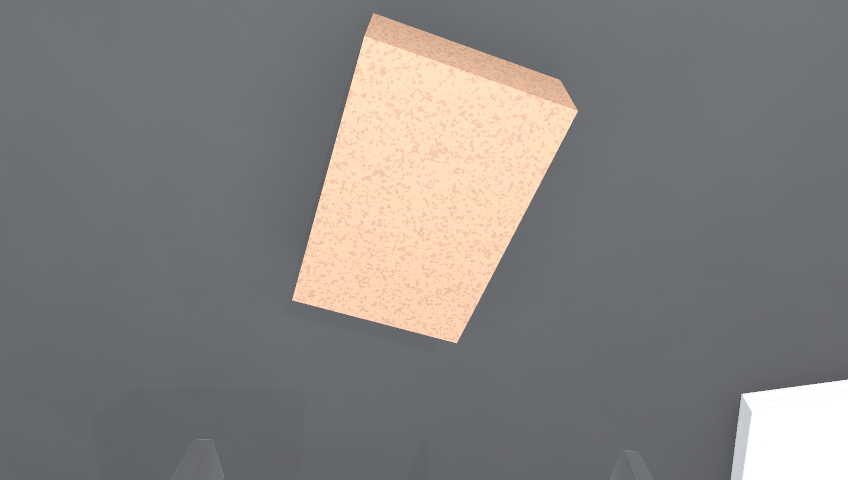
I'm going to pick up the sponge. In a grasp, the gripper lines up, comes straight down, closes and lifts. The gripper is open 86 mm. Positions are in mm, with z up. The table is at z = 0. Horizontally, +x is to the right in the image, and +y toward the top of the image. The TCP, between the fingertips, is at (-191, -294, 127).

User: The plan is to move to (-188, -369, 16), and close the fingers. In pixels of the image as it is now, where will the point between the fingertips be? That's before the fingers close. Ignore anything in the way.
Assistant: (430, 347)

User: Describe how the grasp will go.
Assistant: The fingers miss it, and close on air.

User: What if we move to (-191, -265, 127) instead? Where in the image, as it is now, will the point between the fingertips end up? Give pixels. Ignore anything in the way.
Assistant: (415, 371)
